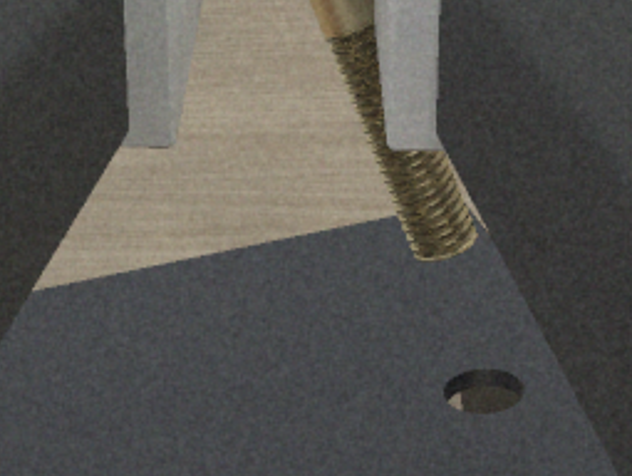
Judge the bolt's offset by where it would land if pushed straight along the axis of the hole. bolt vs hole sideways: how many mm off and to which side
2 mm, left
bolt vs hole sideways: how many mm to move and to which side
2 mm, right
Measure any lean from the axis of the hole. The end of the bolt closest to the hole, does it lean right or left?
It leans right.
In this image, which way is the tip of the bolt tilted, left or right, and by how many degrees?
Right, 14 degrees
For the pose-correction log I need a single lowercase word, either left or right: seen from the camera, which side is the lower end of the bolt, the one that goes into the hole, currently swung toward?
right
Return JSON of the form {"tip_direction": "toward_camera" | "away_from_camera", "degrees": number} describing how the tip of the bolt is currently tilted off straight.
{"tip_direction": "toward_camera", "degrees": 4}
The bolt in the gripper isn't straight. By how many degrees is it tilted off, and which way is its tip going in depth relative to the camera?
4°, tip toward the camera
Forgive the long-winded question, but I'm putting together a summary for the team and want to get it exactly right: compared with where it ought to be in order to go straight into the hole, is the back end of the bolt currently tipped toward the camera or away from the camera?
Away
